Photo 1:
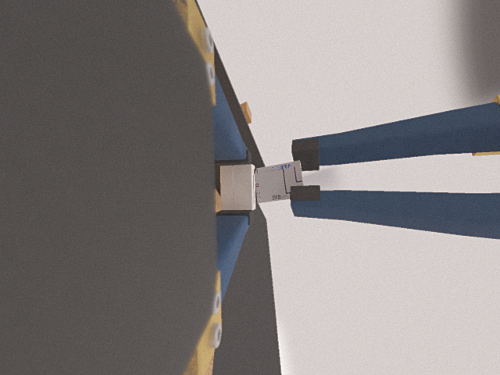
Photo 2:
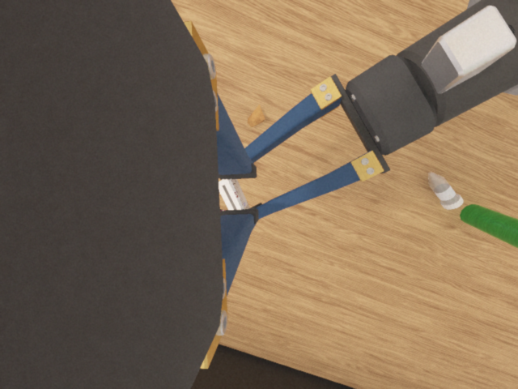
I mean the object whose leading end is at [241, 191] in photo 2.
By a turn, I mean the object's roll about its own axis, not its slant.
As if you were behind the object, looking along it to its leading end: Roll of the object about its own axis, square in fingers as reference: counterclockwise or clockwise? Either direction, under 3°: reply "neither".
Counterclockwise

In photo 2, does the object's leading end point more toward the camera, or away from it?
Away

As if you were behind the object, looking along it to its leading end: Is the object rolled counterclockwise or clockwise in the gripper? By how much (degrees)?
Counterclockwise, 21°

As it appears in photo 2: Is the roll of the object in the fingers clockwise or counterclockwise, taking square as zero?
Counterclockwise
